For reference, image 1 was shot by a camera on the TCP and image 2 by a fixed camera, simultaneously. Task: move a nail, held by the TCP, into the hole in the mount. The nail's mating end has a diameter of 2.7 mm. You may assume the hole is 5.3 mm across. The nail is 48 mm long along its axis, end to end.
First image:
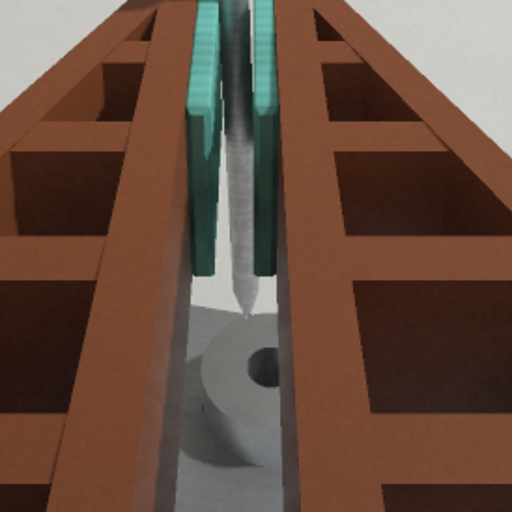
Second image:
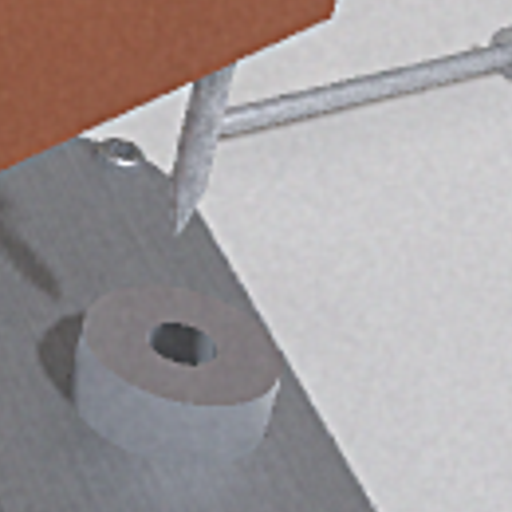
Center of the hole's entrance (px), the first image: [271, 366]
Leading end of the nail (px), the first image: [247, 318]
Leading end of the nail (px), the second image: [176, 234]
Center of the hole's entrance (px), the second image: [182, 344]
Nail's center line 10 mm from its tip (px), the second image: [203, 117]
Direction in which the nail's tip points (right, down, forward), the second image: [-0.12, 0.88, 0.45]
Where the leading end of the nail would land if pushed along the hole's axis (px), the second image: [152, 326]
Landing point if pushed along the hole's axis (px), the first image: [247, 375]

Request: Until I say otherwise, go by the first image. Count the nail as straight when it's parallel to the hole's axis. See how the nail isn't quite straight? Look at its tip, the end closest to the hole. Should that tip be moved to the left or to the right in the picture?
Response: Left

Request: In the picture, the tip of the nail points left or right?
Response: right

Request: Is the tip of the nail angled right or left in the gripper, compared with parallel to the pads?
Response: Right

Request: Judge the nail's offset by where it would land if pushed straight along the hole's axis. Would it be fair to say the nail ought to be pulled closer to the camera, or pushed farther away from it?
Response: pushed

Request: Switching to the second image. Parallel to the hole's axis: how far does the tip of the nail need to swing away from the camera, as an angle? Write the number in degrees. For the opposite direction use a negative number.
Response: 1

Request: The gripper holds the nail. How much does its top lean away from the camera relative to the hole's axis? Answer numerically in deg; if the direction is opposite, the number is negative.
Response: 1
